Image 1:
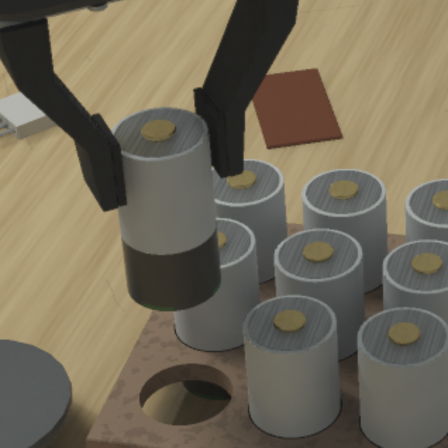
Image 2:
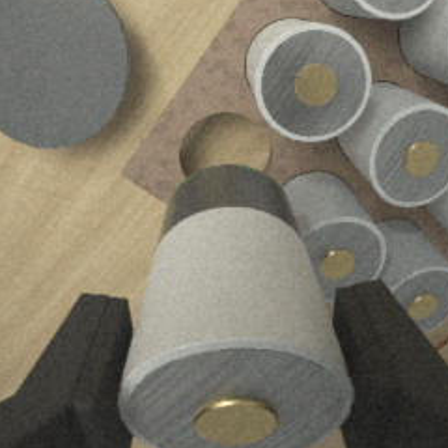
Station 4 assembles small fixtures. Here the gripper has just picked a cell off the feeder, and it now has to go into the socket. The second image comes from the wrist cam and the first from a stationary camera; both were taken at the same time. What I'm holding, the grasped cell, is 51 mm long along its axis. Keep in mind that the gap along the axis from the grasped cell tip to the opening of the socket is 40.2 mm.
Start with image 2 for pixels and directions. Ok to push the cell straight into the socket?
Yes. It's lined up and straight, so push it straight in.
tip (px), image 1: (174, 283)
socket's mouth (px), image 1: (186, 393)
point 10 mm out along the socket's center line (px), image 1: (183, 367)
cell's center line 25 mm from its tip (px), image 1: (166, 209)
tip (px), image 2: (228, 221)
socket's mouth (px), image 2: (225, 156)
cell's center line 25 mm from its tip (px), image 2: (231, 293)
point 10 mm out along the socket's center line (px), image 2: (226, 169)
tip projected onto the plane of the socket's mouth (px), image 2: (225, 157)
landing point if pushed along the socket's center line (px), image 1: (186, 394)
